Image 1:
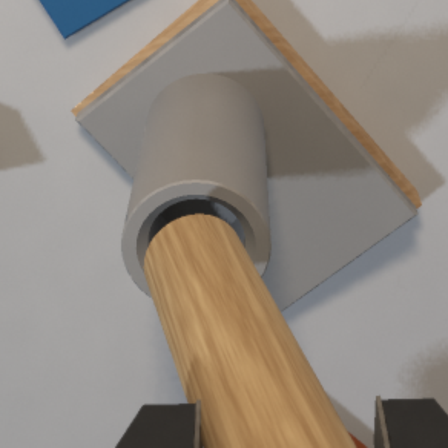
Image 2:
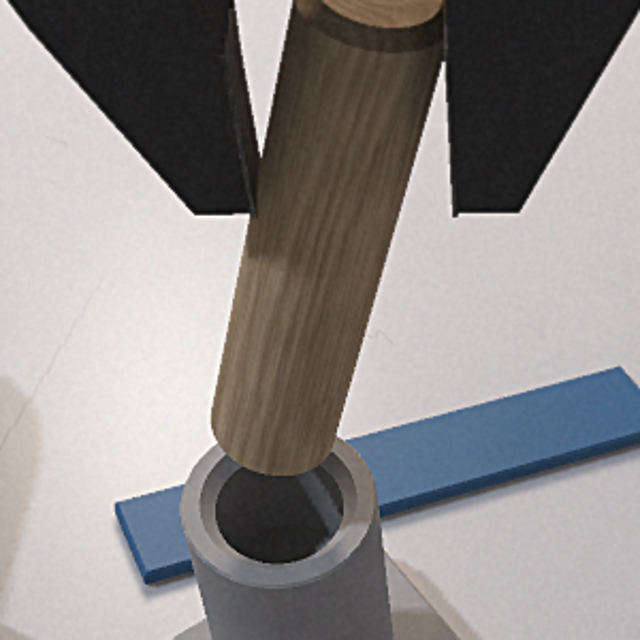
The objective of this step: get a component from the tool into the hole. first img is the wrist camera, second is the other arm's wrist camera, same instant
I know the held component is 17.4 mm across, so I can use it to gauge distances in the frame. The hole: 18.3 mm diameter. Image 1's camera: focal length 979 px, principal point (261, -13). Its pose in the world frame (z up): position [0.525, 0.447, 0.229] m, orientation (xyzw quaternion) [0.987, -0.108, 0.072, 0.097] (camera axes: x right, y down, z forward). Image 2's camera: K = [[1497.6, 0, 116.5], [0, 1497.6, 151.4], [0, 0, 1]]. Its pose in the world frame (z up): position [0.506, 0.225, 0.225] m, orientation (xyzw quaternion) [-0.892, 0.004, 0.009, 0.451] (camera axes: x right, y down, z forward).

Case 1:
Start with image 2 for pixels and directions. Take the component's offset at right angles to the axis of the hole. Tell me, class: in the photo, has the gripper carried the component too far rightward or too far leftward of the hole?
It has carried it too far rightward.

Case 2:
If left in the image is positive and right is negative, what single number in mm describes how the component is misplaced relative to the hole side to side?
-0.7 mm

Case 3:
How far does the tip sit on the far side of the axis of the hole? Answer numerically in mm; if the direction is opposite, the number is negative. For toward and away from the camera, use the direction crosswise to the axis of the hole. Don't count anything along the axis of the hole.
4.3

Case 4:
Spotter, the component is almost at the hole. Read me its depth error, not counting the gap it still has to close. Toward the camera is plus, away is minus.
-4.3 mm

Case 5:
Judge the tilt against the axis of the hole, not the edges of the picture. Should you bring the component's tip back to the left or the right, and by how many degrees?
The right, 15°
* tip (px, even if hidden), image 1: (191, 255)
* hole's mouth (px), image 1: (196, 248)
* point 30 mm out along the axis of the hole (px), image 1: (188, 353)
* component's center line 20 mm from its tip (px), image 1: (218, 317)
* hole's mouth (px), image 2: (277, 499)
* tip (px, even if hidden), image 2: (270, 433)
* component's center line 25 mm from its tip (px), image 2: (300, 309)
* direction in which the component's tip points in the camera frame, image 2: [-0.09, 0.76, 0.65]
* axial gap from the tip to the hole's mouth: 9.4 mm
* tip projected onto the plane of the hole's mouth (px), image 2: (277, 473)
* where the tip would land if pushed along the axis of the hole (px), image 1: (193, 227)

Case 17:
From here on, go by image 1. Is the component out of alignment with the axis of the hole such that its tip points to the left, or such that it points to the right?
left

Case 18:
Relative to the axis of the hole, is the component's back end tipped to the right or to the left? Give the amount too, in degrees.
15 degrees right
